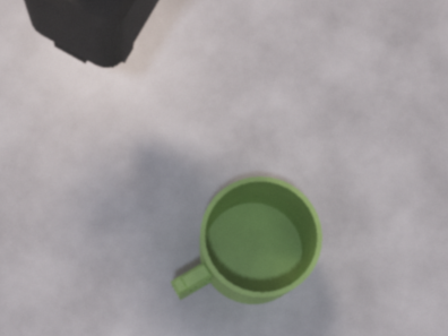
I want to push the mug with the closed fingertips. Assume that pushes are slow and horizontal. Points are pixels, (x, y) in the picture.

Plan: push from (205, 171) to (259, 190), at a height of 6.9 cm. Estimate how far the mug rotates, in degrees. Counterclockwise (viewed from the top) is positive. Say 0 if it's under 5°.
-28
